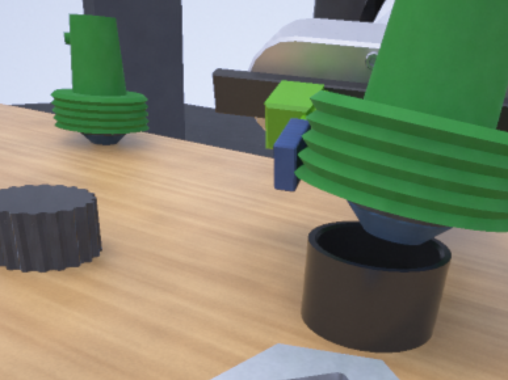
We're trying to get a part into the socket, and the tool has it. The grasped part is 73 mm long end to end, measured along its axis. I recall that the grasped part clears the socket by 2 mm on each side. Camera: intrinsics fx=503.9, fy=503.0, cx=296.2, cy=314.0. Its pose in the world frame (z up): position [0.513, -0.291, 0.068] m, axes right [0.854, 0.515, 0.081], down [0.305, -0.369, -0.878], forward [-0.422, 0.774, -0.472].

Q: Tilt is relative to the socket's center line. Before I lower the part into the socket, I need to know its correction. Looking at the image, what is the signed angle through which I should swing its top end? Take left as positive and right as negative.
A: 6°
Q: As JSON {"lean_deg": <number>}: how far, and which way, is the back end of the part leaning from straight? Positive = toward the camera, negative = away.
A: {"lean_deg": -5}
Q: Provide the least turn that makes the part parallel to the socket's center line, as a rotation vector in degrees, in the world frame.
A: [7, -4, 0]
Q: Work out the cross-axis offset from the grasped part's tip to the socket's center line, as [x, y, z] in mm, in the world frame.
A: [-2.6, -2.3, 0.0]
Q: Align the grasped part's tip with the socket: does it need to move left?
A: Yes
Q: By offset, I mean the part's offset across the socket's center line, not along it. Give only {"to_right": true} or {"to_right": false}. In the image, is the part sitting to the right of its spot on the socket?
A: {"to_right": true}
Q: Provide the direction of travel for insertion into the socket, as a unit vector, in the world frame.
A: [0.00, 0.00, -1.00]
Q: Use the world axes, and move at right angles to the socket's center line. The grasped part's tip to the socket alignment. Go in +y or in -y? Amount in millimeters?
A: -y, 2.3 mm
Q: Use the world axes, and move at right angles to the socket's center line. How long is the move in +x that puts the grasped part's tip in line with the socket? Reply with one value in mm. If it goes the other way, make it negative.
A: -2.6
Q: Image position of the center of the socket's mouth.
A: [378, 243]
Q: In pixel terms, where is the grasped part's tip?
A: [392, 234]
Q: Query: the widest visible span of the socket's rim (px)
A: 124 px
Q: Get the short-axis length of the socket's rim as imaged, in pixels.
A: 41 px
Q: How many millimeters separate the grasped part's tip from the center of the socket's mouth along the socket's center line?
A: 2.5 mm
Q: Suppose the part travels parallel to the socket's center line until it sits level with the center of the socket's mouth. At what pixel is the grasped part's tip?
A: [391, 243]
